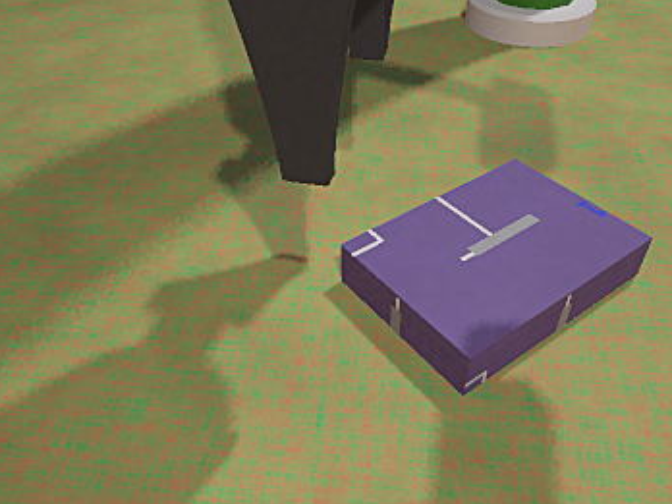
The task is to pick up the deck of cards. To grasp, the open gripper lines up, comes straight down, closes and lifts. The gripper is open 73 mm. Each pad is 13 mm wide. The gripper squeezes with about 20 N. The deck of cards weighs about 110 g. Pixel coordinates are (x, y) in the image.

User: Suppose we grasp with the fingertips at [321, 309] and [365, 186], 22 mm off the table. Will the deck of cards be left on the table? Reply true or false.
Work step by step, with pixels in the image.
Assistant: Way in: clear.
Between the pads: nothing. They close 3 mm short of it.
Answer: true
